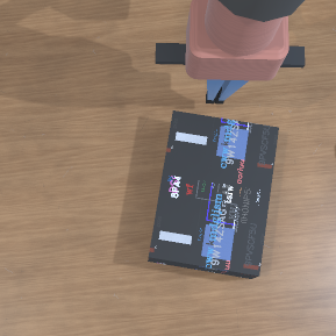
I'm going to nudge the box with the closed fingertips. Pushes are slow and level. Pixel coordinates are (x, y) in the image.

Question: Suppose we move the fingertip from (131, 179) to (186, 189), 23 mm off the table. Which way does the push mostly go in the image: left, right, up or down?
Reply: right

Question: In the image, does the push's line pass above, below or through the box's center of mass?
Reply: Through it

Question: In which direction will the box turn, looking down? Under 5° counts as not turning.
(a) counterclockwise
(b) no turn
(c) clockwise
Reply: b
